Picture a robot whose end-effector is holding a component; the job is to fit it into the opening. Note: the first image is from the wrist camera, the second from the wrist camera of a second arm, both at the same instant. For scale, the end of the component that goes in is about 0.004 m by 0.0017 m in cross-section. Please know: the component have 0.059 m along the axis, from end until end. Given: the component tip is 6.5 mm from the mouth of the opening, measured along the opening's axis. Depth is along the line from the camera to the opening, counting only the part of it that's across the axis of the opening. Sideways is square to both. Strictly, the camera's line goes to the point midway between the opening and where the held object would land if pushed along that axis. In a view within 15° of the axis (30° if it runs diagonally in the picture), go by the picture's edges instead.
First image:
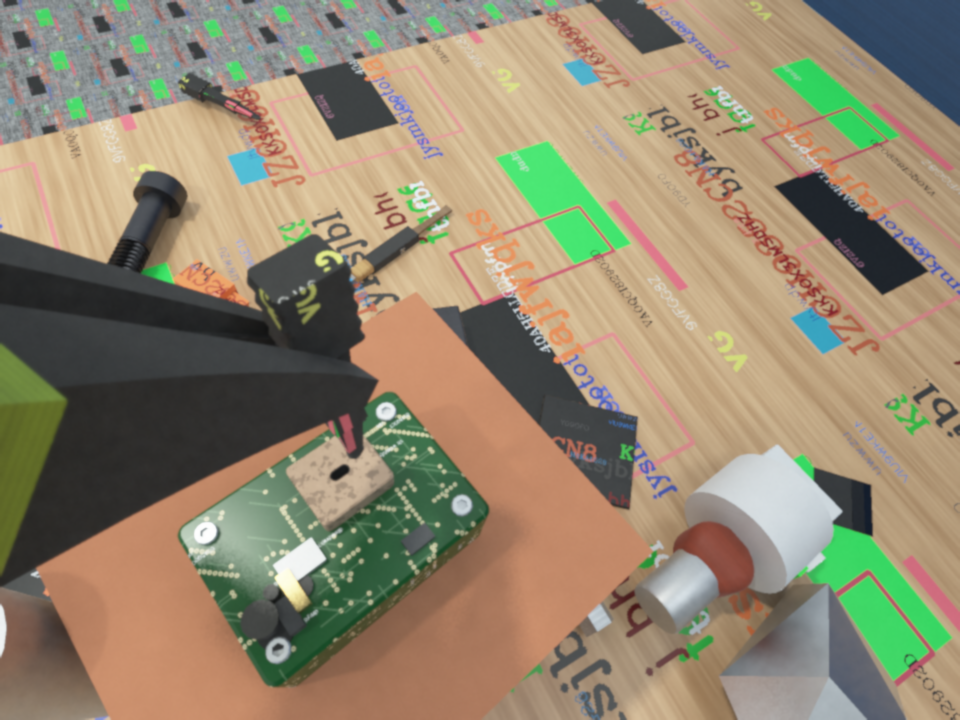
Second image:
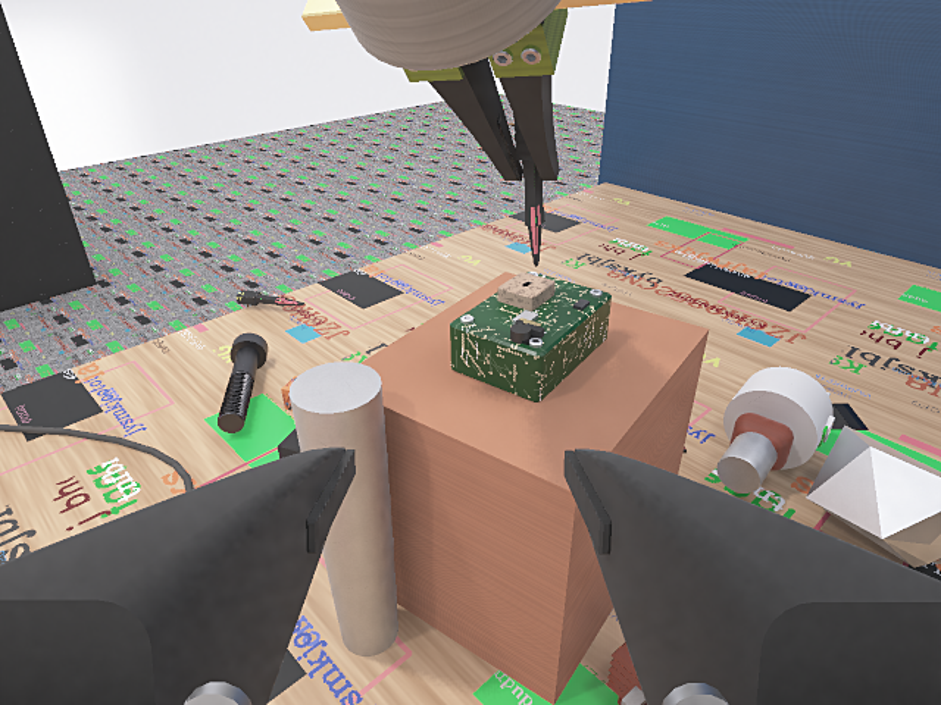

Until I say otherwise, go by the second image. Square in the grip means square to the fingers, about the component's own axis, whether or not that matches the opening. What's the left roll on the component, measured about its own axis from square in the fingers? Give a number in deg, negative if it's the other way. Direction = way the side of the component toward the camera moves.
12
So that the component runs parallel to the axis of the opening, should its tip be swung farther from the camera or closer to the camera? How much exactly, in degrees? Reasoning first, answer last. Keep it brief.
If it were straight, the component would be seen about 66° from end-on
It's seen about 69° from end-on
Its tail end leans 69 - 66 = 3° farther from the camera, so its tip points closer to the camera
=> 3° farther
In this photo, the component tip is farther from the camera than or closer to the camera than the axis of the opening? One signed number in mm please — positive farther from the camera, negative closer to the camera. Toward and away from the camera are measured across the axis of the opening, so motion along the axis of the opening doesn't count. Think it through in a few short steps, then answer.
The second image: tip at (536, 266), opening at (526, 284)
The first image: tip at (357, 456), opening at (339, 472)
Let g be the gap along the axis, d the offset away from the second image's camera, and s the offset to the right in the second image
s ≈ 3.5 mm
In the second image it looks 7.1 mm out along the axis: 0.9 g + 0.43 d = 7.1
In the first image it looks 4.5 mm across the axis (right is positive): 0.7 d + 0.72 s = 4.5
Solving: g = 6.5 mm, d = 2.8 mm
=> 2.8
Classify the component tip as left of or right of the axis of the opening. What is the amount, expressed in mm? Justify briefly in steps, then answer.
Tip at (536, 266), opening at (526, 284)
Gap along the axis ≈ 6.5 mm
Pushed straight in, it lands at (535, 281)
Its miss has a component of 8.7 px right
Scale that way ≈ 2.51 px/mm
Offset = 8.7 / 2.51 = 3.5 mm
=> 3.5 mm right
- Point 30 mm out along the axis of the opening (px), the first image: (321, 418)
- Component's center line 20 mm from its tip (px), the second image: (534, 216)
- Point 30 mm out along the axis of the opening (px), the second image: (530, 211)
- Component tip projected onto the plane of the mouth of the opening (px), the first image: (359, 466)
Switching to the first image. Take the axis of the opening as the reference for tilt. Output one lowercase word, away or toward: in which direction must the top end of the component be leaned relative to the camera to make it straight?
toward
